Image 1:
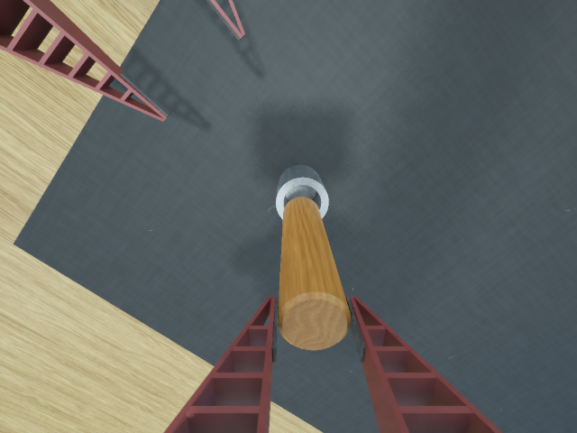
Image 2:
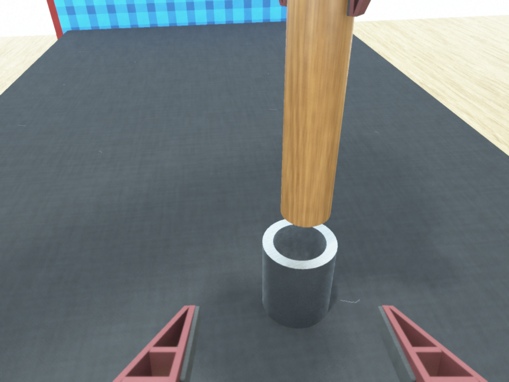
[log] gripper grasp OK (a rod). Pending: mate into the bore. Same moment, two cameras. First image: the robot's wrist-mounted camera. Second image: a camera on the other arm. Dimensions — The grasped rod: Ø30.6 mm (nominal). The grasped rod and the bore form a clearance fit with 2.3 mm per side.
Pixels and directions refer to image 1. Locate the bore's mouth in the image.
(302, 203)

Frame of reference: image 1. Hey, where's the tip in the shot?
(301, 213)

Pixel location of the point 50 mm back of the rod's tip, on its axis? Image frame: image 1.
(304, 239)

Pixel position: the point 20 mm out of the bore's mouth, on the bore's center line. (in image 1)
(303, 210)

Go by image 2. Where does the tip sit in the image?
(305, 213)

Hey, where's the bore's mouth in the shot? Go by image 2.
(299, 241)

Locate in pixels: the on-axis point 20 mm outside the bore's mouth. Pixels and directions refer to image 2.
(301, 217)

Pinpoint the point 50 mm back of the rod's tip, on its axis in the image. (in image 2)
(310, 142)

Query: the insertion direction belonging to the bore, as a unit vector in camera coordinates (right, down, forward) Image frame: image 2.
[0.01, 0.81, 0.58]

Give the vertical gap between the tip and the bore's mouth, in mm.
24.3 mm

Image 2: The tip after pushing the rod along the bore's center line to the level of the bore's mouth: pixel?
(302, 242)

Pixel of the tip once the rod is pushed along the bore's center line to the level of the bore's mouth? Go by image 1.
(300, 204)

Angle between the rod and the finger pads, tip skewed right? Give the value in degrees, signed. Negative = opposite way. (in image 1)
0

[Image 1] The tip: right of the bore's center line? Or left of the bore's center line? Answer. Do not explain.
Left

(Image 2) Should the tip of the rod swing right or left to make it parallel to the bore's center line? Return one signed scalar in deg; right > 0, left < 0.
0
